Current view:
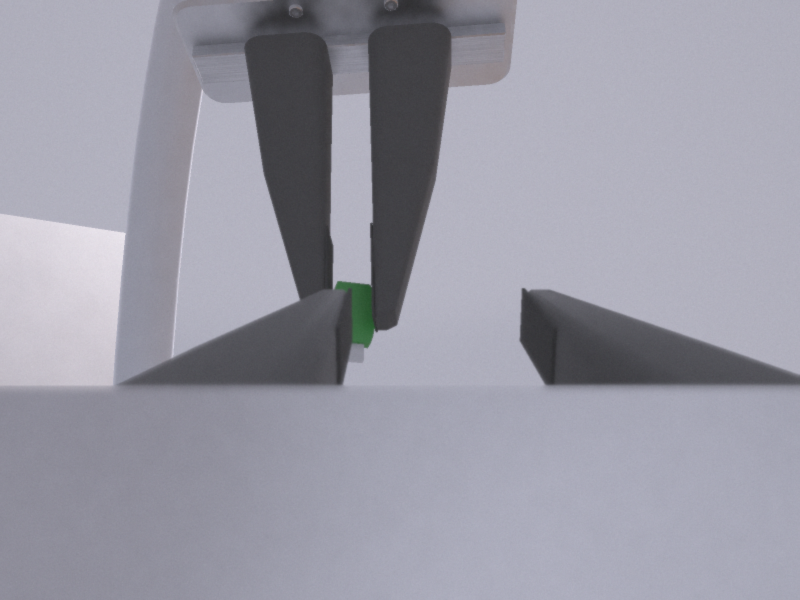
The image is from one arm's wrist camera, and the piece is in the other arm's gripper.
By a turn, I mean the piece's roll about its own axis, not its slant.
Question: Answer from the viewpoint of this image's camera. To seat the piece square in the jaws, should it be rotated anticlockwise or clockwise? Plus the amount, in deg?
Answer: anticlockwise, 19 degrees
